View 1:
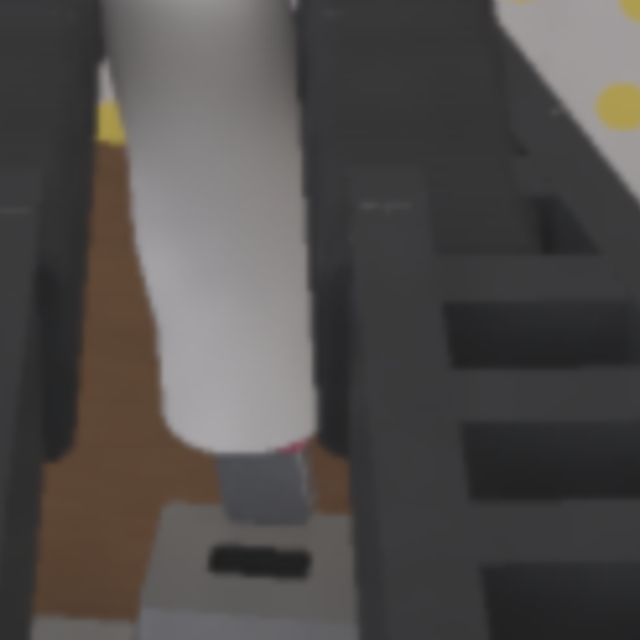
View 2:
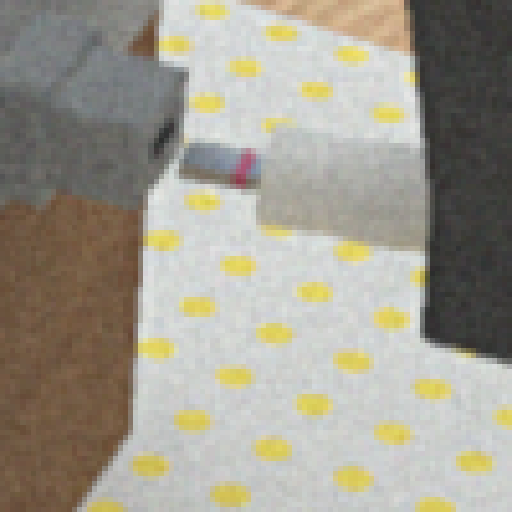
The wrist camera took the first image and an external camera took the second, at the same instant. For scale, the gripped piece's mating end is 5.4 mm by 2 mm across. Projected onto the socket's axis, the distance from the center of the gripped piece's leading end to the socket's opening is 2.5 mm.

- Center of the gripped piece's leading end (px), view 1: (271, 515)
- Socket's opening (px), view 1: (259, 561)
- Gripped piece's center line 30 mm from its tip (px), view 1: (206, 78)
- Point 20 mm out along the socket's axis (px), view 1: (261, 282)
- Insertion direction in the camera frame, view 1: [-0.03, 0.88, 0.47]
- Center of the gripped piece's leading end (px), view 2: (183, 159)
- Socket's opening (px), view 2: (162, 139)
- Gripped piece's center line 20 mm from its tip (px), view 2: (384, 194)
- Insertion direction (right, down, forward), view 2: [-0.91, -0.27, 0.32]
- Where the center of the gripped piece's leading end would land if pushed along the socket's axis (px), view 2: (159, 153)
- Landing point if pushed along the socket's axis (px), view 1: (271, 548)

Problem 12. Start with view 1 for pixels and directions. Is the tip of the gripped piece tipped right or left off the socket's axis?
Right

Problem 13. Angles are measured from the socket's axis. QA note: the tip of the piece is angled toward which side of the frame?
Right

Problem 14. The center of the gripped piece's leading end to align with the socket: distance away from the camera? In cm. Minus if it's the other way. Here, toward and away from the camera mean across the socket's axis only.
-0.12
